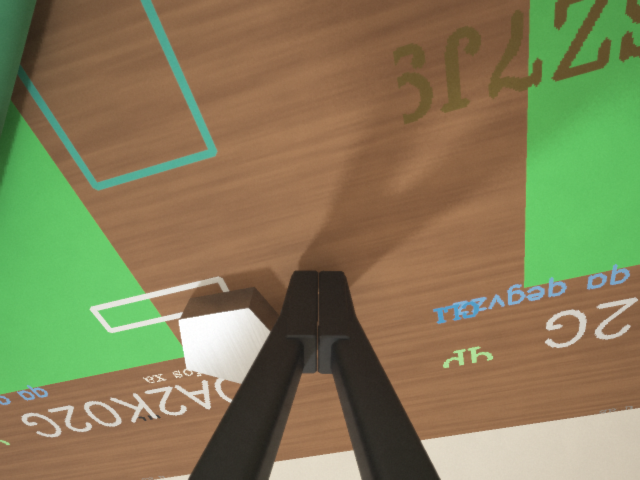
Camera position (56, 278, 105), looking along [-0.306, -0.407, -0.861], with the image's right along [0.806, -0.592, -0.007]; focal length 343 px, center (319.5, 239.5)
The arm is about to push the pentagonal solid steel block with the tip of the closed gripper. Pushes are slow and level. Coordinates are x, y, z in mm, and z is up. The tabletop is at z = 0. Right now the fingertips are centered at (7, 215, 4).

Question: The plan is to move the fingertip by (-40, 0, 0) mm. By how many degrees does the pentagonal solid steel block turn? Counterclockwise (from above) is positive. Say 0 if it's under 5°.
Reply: 0
